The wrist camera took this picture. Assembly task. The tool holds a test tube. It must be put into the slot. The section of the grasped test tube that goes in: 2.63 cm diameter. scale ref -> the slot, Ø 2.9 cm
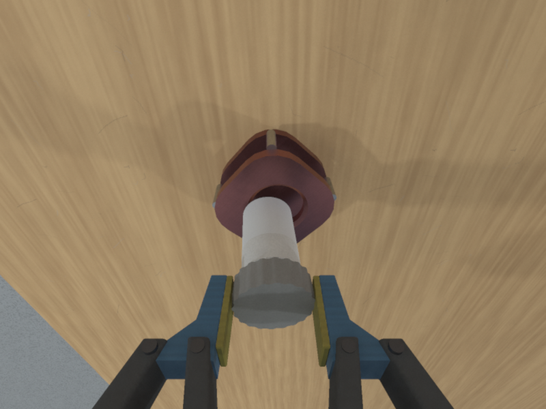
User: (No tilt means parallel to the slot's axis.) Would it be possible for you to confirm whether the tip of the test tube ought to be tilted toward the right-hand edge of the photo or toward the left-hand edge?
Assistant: It ought to be tilted toward the right-hand edge.

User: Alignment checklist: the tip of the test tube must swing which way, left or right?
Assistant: right

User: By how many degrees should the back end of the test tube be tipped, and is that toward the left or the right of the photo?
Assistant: 2°, toward the left.

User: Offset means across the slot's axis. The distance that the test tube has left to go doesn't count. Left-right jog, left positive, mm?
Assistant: -6 mm

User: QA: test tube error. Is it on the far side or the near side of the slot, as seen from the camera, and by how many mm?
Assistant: Far side, 3 mm
